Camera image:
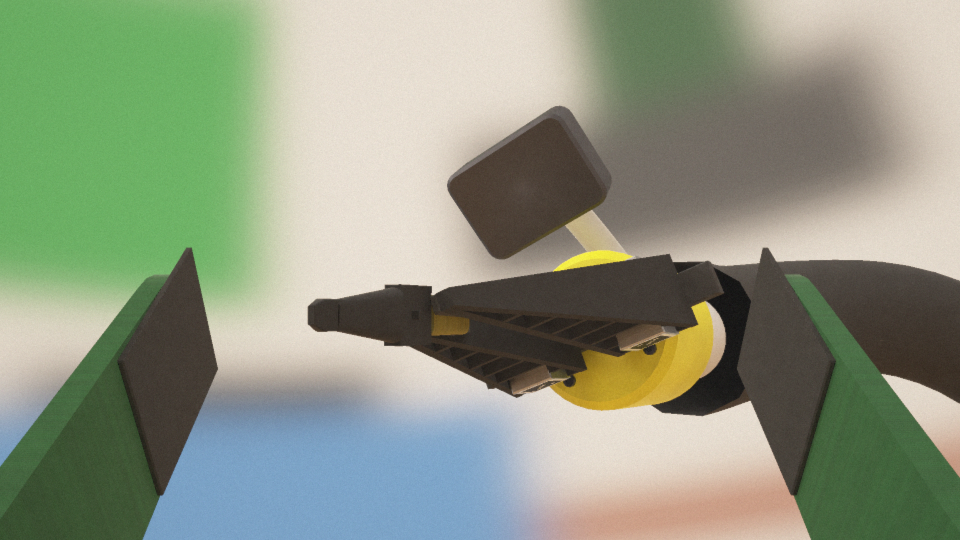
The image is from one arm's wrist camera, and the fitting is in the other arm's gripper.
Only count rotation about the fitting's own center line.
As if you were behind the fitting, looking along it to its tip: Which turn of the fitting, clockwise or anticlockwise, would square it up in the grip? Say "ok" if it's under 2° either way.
Clockwise
